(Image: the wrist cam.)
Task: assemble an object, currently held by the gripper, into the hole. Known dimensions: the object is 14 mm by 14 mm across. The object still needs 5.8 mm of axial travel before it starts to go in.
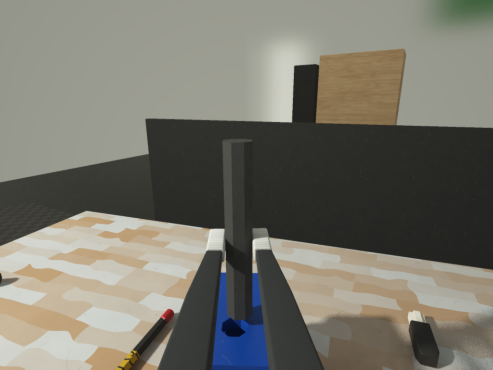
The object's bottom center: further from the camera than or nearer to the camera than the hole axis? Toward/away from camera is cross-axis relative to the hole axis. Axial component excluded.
Further
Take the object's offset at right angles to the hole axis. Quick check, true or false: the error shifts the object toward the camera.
False
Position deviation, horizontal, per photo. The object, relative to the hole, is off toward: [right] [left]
Right
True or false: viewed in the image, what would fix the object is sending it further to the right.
False
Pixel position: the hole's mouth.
[234, 326]
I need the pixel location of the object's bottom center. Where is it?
[239, 311]
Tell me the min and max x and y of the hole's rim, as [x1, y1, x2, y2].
[221, 317, 247, 336]
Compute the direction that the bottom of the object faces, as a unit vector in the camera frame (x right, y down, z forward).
[0.01, 0.96, 0.28]
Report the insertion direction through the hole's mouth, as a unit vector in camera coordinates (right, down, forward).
[0.01, 0.96, 0.28]
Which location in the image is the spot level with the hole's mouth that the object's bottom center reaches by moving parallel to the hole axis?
[239, 319]
